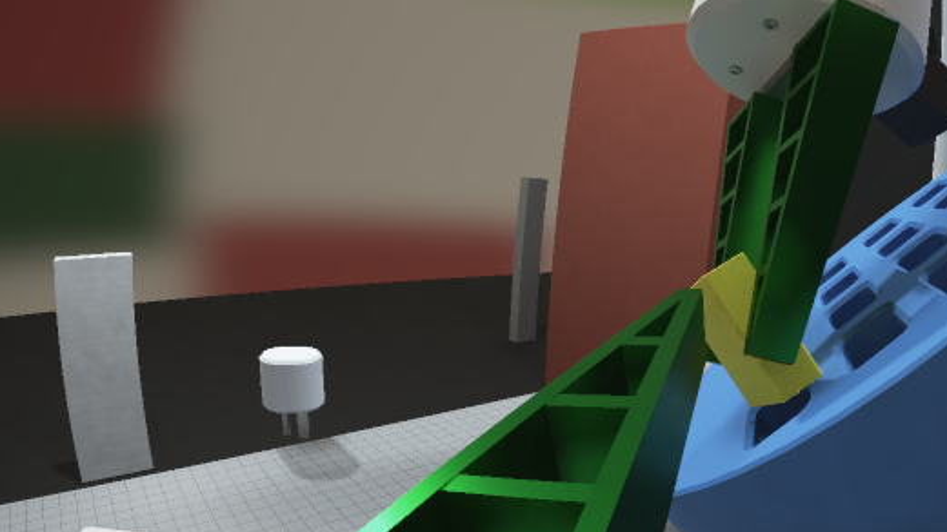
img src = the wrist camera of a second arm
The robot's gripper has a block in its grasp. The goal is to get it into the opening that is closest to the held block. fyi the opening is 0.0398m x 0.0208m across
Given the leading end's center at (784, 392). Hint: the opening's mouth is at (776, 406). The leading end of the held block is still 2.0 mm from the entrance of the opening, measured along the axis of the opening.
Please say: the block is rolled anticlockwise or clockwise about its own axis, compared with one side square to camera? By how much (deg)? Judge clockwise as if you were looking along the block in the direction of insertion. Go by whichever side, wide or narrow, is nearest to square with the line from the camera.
Anticlockwise, 18 degrees
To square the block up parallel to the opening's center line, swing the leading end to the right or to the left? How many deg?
Right, 7 degrees
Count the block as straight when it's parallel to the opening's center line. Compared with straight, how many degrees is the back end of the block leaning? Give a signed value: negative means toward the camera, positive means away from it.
+5°
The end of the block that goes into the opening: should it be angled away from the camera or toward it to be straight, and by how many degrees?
Away from the camera, 5°
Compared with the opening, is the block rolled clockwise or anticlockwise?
Anticlockwise
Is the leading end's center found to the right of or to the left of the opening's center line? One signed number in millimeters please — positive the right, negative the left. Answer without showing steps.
4.6
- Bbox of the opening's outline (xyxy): [747, 368, 805, 450]
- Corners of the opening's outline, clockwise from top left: (752, 406), (800, 368), (805, 405), (747, 450)
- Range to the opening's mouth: 20.3 cm
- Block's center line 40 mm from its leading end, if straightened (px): (699, 290)
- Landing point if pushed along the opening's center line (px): (788, 396)
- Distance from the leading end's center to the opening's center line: 4.7 mm
